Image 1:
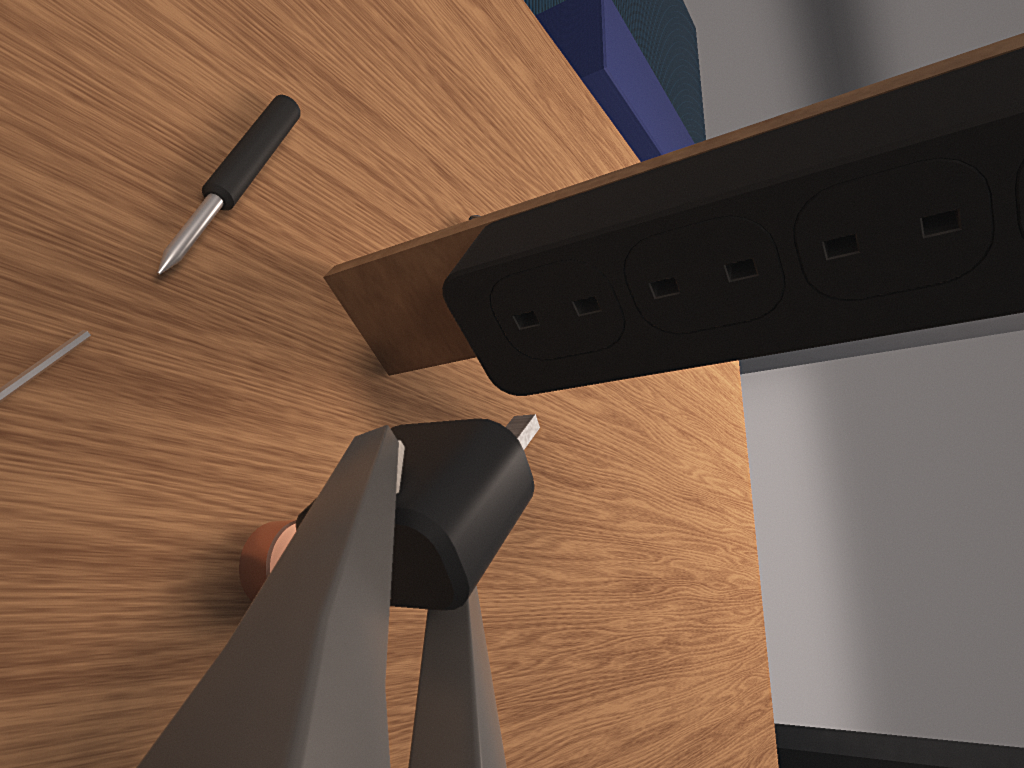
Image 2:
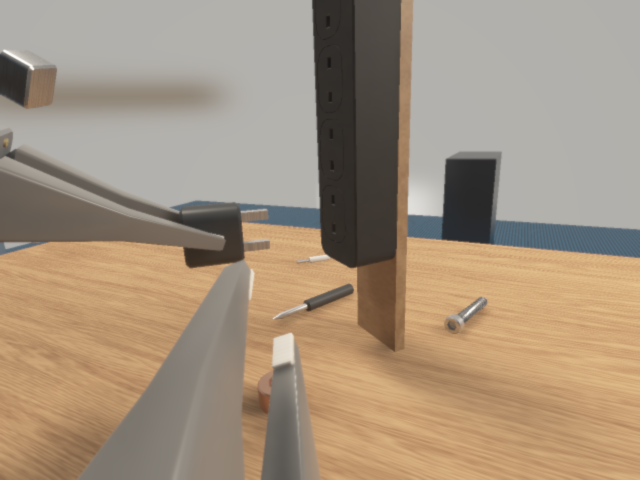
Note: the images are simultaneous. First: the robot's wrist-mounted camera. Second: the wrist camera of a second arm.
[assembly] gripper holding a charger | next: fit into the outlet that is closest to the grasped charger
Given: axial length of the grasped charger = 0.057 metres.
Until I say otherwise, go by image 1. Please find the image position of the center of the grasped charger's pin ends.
[491, 423]
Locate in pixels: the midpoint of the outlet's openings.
[555, 313]
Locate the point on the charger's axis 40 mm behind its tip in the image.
[415, 514]
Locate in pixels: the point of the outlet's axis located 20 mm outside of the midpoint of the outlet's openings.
[537, 350]
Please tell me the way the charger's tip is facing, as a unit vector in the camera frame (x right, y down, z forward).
[0.40, -0.45, 0.80]
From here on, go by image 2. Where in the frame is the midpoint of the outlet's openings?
[333, 214]
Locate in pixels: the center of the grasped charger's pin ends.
[268, 229]
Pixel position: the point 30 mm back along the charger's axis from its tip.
[224, 233]
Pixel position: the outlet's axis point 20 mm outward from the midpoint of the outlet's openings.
[309, 217]
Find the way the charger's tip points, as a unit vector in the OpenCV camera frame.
[0.96, -0.11, 0.26]
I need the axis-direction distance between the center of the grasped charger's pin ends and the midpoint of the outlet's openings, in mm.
52.1 mm
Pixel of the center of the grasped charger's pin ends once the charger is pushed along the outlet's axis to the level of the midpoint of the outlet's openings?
[333, 218]
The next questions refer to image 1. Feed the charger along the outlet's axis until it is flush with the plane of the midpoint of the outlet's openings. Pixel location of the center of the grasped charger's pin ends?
[545, 315]
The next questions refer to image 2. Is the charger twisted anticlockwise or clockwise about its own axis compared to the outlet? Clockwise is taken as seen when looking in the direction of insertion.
Clockwise
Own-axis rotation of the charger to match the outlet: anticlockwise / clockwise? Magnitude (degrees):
Anticlockwise, 4°
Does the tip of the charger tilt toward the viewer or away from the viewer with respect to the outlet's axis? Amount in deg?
Toward, 12°
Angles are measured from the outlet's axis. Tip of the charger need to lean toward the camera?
No
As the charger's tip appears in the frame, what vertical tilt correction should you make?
Tip tilted up
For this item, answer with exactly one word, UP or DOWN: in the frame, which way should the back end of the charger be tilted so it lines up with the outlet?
DOWN
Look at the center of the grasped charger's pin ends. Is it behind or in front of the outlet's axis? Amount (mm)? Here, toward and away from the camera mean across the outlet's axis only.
Behind, 0.9 mm
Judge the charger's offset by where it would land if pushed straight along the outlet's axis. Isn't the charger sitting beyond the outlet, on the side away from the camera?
Yes
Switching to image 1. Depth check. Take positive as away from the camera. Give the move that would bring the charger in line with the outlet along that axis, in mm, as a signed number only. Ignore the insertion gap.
-2.6
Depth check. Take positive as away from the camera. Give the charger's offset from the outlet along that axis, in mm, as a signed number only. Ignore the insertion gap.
+2.6
